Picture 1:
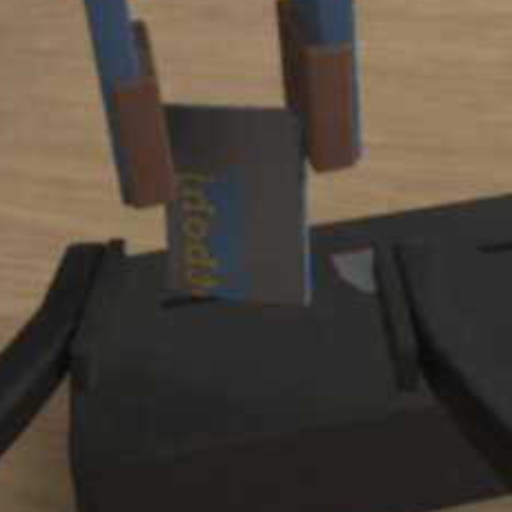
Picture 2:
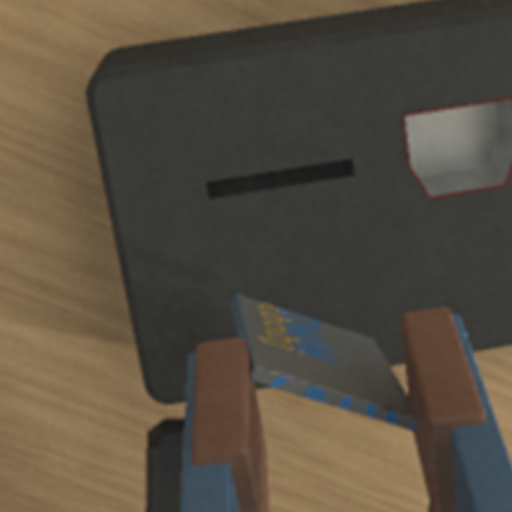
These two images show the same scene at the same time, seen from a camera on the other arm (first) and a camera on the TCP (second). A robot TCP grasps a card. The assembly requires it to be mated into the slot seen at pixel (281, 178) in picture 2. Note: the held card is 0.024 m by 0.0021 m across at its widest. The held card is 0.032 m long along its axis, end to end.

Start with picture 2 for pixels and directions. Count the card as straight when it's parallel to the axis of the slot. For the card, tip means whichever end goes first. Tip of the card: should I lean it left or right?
Right.
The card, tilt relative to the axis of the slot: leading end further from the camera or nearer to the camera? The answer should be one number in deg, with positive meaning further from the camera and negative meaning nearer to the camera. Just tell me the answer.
6
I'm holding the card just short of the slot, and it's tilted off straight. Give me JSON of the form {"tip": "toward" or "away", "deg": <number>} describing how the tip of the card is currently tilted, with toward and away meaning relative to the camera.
{"tip": "away", "deg": 6}
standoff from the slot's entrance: 11.6 mm
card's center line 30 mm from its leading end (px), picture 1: (230, 118)
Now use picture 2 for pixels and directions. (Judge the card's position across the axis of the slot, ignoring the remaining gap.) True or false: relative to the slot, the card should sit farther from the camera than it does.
False
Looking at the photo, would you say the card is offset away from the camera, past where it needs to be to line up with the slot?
Yes
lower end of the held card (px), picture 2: (302, 321)
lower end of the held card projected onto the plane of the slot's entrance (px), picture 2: (296, 292)
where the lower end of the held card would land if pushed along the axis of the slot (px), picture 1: (244, 358)
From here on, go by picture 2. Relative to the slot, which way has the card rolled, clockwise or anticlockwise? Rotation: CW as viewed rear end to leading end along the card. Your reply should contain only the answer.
clockwise
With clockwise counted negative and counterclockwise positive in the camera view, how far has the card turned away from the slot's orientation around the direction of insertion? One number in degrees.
-30°
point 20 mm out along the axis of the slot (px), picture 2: (290, 218)
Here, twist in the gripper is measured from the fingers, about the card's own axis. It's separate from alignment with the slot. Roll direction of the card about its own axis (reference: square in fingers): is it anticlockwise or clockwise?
clockwise
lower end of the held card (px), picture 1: (238, 297)
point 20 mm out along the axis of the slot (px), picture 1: (217, 196)
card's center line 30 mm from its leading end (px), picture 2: (334, 394)
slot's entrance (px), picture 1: (227, 293)
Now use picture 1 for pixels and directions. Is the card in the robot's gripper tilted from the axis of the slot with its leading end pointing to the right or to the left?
left
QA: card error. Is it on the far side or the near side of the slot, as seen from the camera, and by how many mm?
Near side, 20.8 mm
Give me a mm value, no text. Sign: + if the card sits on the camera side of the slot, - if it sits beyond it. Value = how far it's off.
20.8
